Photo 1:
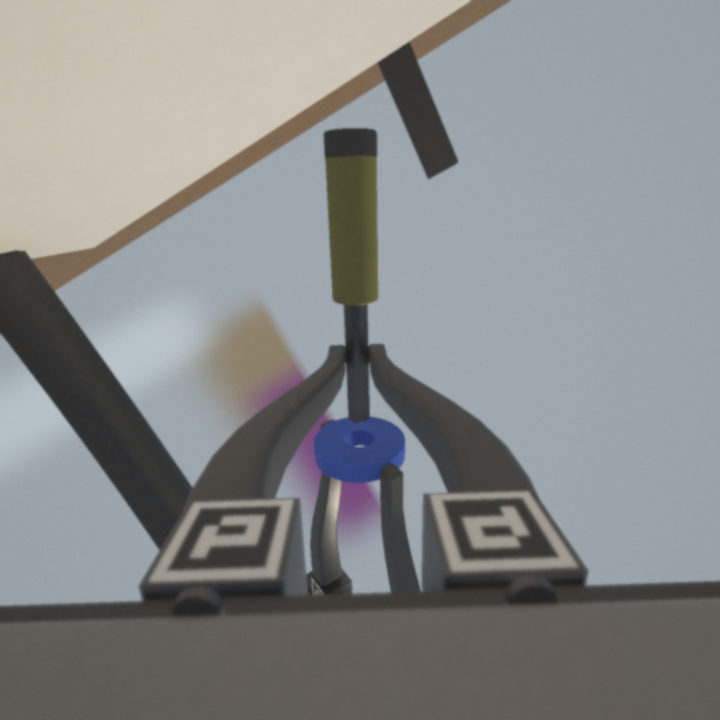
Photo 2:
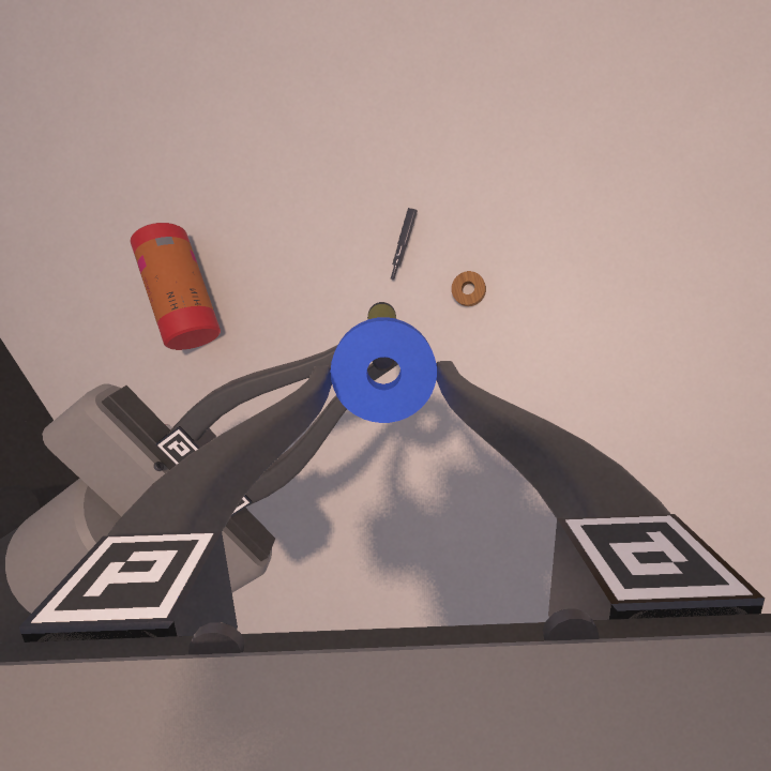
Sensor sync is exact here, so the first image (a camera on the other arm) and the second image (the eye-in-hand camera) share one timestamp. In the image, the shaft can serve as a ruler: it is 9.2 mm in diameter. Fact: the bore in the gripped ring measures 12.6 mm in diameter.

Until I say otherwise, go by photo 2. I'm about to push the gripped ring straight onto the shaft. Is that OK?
Yes. It's lined up and straight, so guide it straight on.
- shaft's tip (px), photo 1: (359, 418)
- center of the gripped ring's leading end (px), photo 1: (359, 438)
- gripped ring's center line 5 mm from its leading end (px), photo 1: (359, 448)
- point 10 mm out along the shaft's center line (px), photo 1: (359, 439)
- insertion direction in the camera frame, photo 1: [-0.03, -0.93, -0.37]
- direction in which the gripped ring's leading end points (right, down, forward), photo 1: [-0.03, -0.93, -0.37]
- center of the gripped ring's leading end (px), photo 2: (383, 367)
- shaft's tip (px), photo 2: (383, 360)
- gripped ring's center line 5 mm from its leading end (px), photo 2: (383, 371)
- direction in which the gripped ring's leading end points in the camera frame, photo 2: [-0.01, -0.30, 0.95]
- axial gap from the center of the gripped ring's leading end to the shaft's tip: 9 mm
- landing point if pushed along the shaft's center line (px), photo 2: (383, 361)
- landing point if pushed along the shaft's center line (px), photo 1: (358, 419)
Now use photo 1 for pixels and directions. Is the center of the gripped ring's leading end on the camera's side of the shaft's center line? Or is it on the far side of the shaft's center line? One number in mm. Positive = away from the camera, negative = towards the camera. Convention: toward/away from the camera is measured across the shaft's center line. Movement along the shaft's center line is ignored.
0
